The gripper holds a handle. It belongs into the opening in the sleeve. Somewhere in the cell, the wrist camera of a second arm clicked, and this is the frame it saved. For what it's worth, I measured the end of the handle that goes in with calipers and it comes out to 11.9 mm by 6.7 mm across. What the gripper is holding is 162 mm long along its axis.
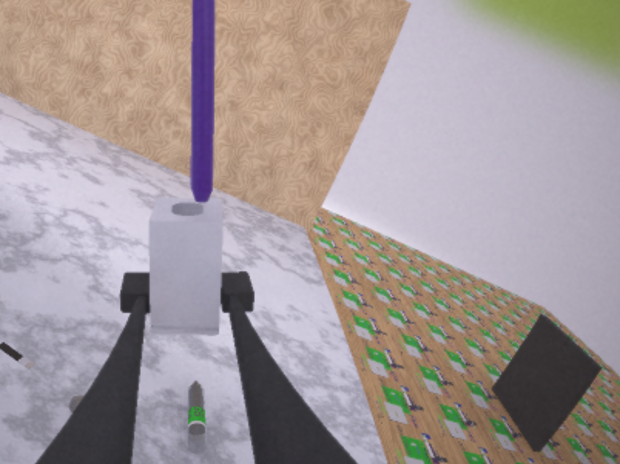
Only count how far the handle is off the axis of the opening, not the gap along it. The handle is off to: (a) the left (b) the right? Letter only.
b

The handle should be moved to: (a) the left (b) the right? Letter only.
a

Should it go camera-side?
No.

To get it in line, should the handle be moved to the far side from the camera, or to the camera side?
To the far side from the camera, 3.1 mm.

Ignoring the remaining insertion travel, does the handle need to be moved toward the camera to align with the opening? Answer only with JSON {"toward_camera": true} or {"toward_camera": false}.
{"toward_camera": false}
